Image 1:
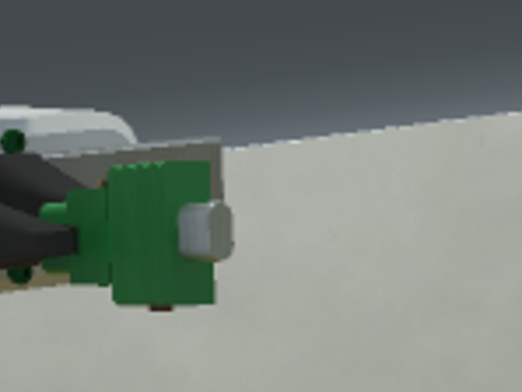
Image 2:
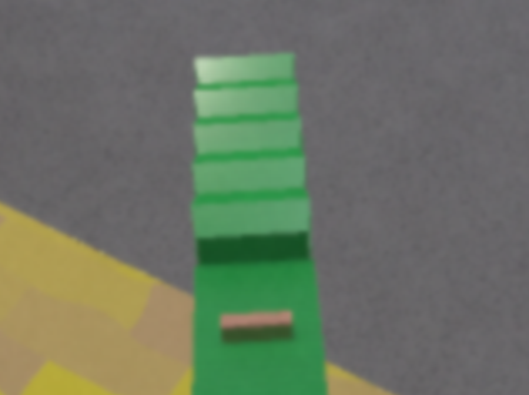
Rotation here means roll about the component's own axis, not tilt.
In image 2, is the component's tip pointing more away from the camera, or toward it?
away
